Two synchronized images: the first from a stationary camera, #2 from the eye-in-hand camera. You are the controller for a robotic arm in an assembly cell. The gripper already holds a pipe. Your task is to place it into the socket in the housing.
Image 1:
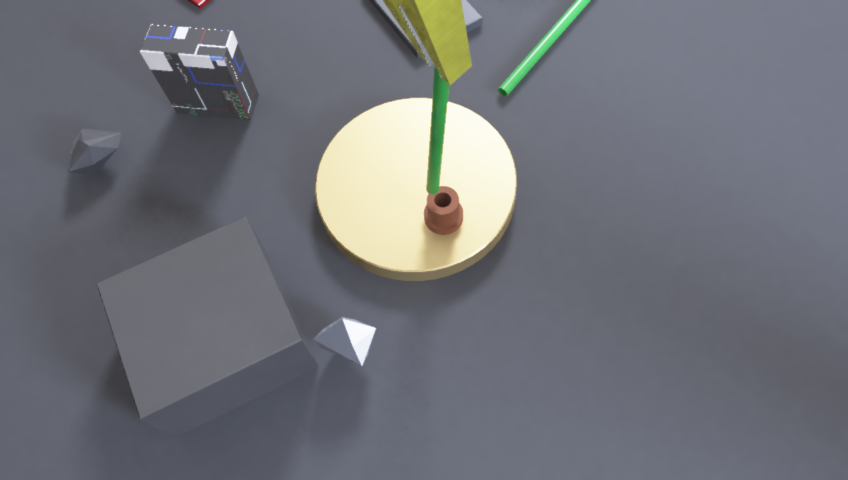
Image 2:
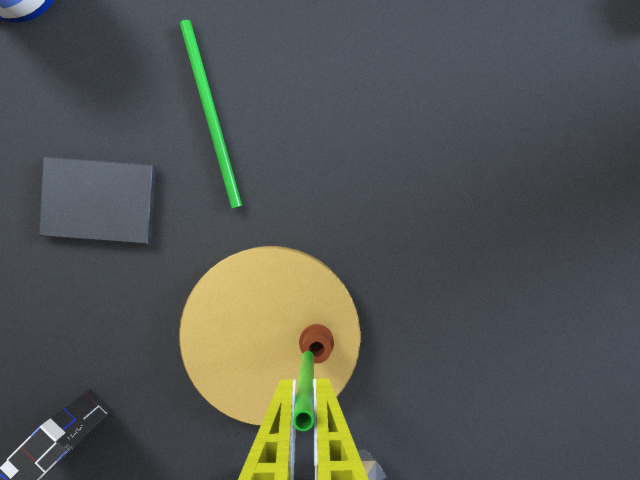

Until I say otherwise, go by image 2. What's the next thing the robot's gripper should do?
Tilt the pipe's rear end 6 degrees away from the viewer, pivoting on its leading end. Move the pipe 4.5 mm to the right and 2.3 mm toward the viewer. Then push it straight in.
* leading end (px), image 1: x=432, y=189
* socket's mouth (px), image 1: x=442, y=199
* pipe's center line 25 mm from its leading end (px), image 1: x=435, y=156
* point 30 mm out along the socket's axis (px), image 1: x=440, y=165
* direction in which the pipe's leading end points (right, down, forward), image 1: [-0.03, 0.50, 0.87]
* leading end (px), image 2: x=308, y=357
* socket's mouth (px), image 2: x=316, y=349
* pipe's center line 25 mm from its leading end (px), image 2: x=307, y=366
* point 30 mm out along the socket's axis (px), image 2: x=317, y=366
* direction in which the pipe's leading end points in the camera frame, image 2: [-0.01, 0.07, 1.00]
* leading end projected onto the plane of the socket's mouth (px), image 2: x=308, y=353
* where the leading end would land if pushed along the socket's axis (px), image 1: x=433, y=196
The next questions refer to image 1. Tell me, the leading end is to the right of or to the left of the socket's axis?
left
